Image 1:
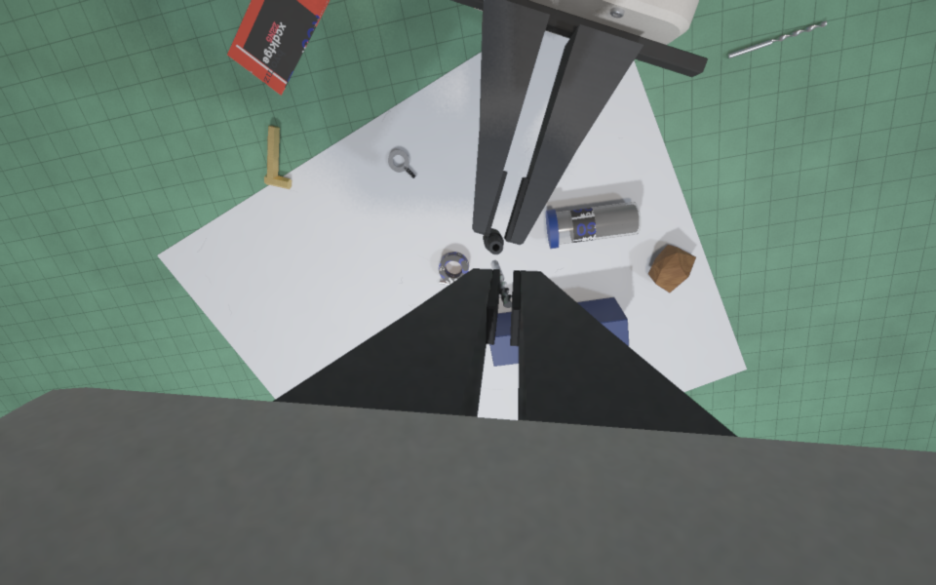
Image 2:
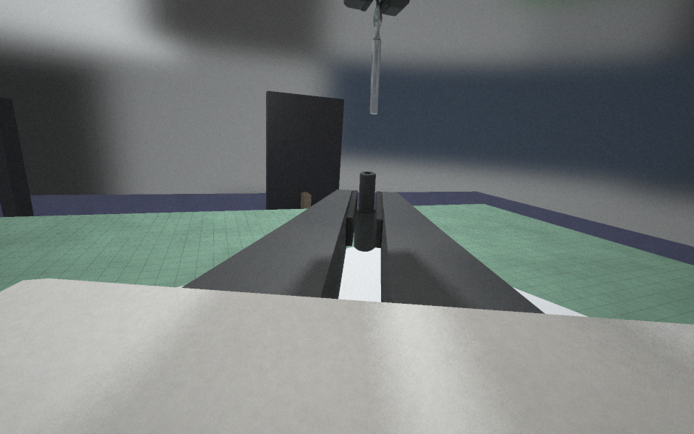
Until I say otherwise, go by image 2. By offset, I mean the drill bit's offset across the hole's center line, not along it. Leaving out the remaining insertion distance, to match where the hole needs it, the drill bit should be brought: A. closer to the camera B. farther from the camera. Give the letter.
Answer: A

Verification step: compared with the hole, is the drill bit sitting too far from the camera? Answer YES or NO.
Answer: YES

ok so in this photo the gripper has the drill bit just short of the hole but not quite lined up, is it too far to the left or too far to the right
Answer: too far to the right

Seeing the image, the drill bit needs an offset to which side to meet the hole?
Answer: The left
